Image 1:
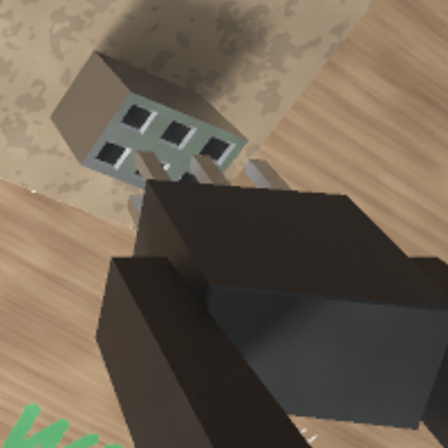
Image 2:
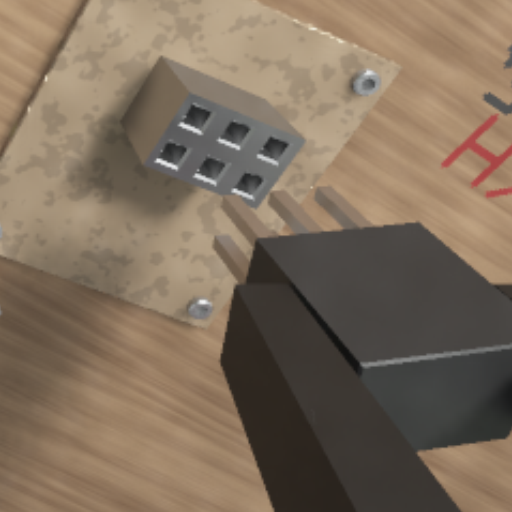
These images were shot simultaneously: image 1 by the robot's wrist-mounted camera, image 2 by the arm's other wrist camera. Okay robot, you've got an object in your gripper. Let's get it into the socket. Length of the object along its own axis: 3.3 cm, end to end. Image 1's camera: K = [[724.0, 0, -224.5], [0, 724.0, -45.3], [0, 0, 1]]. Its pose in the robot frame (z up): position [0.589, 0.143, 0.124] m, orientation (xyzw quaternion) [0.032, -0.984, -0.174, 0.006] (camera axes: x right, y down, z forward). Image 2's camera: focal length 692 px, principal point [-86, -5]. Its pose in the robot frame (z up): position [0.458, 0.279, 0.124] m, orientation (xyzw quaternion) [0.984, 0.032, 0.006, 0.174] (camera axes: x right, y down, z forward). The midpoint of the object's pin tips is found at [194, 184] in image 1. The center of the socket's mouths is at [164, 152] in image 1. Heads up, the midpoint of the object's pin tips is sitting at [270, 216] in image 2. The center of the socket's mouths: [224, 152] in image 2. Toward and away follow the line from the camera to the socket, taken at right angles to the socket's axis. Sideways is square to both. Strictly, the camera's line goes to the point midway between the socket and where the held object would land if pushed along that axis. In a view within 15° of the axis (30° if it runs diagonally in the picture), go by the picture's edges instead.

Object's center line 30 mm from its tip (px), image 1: [301, 338]
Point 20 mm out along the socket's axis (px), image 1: [232, 234]
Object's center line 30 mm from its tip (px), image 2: [419, 382]
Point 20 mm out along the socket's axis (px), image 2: [280, 226]
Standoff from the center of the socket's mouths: 13.1 mm
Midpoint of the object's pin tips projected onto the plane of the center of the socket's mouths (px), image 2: [235, 169]
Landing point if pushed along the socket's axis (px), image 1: [153, 135]

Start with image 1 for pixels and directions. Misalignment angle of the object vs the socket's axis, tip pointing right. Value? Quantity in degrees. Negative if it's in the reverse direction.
+4.0

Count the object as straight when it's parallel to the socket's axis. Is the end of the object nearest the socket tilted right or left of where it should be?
right

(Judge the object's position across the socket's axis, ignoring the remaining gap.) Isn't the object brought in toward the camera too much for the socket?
Yes

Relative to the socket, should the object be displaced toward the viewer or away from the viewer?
Away from the viewer

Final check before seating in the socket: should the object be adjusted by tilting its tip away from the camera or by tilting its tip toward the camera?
It should be adjusted by tilting its tip 7.3° toward the camera.

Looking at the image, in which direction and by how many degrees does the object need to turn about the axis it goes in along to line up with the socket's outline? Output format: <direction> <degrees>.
clockwise 23.6
